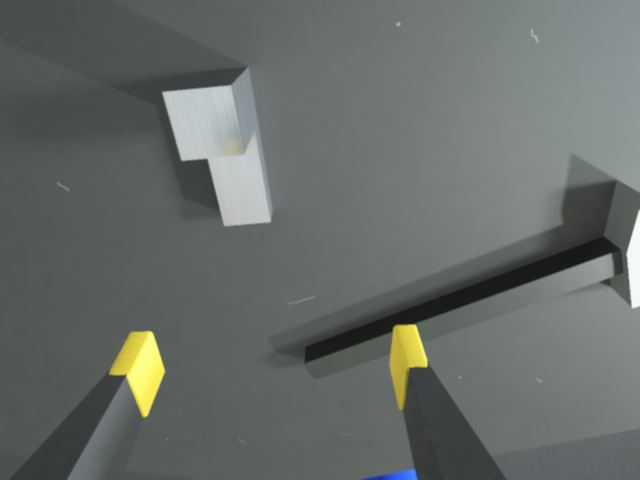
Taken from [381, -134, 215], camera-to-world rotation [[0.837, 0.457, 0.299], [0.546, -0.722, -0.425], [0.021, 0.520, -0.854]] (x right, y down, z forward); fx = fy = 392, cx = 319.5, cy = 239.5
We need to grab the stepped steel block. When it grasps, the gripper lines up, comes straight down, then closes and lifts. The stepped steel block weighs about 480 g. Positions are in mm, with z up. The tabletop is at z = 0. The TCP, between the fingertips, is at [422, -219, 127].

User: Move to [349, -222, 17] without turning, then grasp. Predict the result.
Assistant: A finger hits the stepped steel block on the way in.
